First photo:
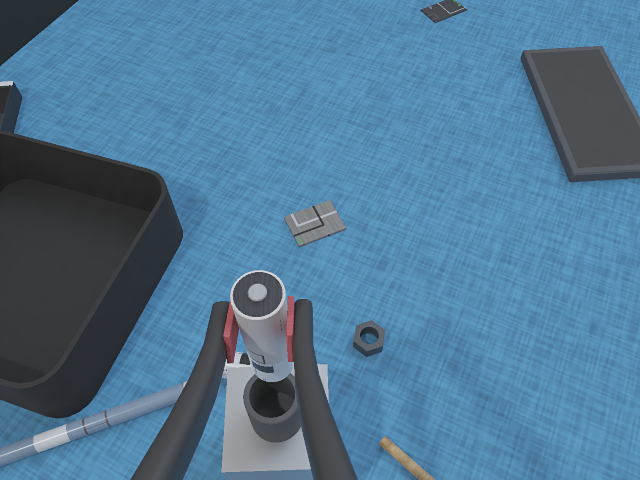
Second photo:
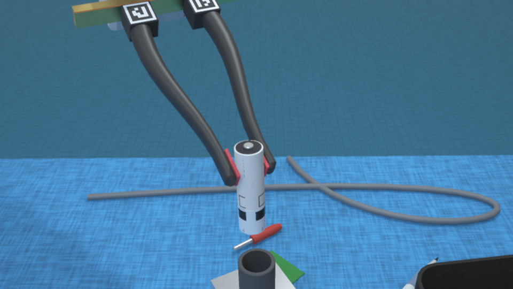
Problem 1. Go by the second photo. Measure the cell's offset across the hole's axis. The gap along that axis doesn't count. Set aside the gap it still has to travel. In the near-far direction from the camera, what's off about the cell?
It's too near the camera.
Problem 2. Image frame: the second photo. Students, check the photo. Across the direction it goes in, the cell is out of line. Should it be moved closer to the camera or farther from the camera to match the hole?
Farther
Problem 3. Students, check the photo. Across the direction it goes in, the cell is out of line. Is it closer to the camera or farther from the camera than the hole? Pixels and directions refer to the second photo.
Closer
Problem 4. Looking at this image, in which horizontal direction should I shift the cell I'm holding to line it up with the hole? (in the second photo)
To the right.
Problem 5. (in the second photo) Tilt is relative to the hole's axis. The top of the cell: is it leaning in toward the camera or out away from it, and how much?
Out away from the camera, 2 degrees
